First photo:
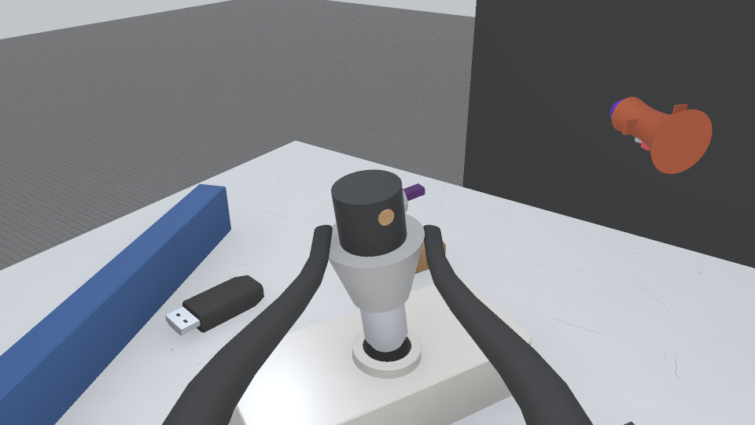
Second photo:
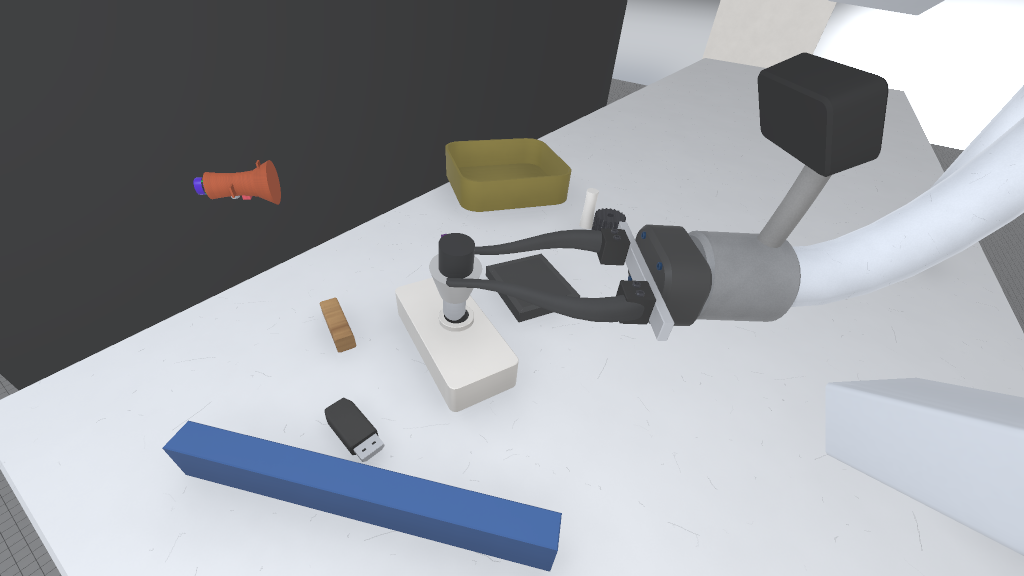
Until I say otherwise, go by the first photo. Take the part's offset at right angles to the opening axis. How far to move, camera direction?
1.7 mm toward the camera.
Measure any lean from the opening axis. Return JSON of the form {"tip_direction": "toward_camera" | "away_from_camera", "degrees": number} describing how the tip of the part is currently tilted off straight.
{"tip_direction": "away_from_camera", "degrees": 3}
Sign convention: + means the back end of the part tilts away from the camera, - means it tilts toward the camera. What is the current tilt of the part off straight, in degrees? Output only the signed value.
-3
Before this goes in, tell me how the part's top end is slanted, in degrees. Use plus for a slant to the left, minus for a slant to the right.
+6°
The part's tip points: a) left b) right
b
